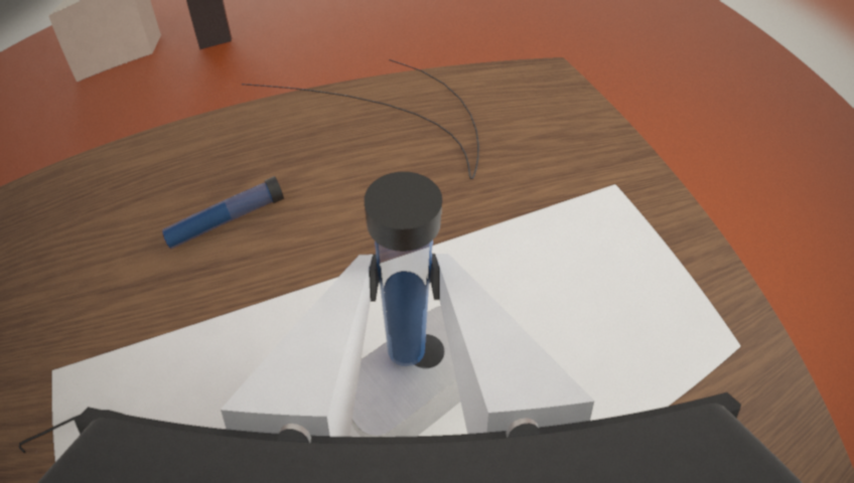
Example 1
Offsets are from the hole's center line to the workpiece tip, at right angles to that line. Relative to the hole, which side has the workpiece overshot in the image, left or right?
Left
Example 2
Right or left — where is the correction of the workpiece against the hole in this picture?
Right
